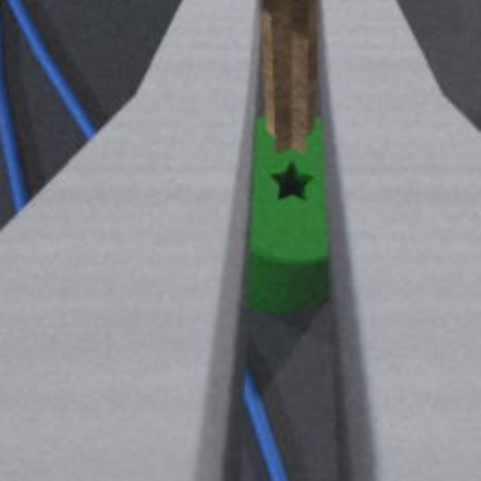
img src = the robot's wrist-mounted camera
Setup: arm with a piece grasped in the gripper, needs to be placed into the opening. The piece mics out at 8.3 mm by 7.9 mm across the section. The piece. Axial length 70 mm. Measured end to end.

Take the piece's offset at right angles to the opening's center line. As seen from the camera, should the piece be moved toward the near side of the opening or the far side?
far

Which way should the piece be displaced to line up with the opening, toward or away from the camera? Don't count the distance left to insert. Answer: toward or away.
away

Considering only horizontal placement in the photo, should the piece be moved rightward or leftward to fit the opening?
It should be moved rightward.

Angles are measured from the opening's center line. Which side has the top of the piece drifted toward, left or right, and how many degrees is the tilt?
Left, 7°

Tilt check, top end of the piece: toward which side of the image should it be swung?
Right
